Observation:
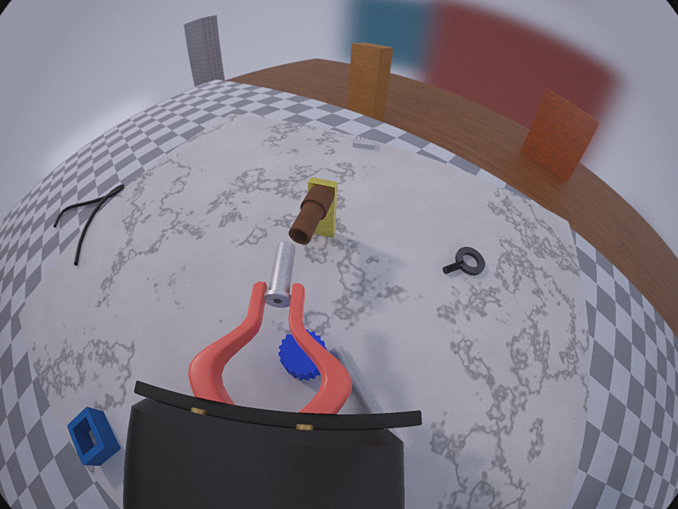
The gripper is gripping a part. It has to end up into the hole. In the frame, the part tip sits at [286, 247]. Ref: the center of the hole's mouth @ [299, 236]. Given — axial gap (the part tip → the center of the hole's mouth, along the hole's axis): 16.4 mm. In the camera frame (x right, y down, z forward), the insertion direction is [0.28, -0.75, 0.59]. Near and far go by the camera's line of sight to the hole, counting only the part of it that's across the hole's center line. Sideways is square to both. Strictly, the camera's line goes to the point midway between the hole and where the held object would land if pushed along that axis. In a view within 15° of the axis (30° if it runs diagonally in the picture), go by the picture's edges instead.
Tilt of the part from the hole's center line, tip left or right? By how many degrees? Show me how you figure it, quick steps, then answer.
Tip at [286, 247]
30 mm back along its center line: [277, 299]
If it were straight, that would be at [261, 296]
The difference has a component of 16.2 px right
At about 2.2 px/mm, that's 16.2 / 2.2 = 7.4 mm
Its tail end leans asin(7.4 / 30) = 14° that way, so its tip points left
Answer: left, 14°
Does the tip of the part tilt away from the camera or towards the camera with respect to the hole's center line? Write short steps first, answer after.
If it were straight, the part would be seen about 57° from end-on
It's seen about 51° from end-on
Its tail end leans 57 - 51 = 6° towards the camera, so its tip points away from the camera
Answer: away
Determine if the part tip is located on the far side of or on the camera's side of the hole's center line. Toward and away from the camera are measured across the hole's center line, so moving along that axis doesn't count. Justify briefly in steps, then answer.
Tip at [286, 247], hole at [299, 236]
Gap along the axis ≈ 16.4 mm
Pushed straight in, it lands at [298, 225]
Its miss has a component of 9.0 px towards the camera
Scale that way ≈ 1.07 px/mm
Offset = 9.0 / 1.07 = 8.4 mm
Answer: camera's side
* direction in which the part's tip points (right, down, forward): [0.01, -0.78, 0.62]
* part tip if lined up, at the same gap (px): [288, 258]
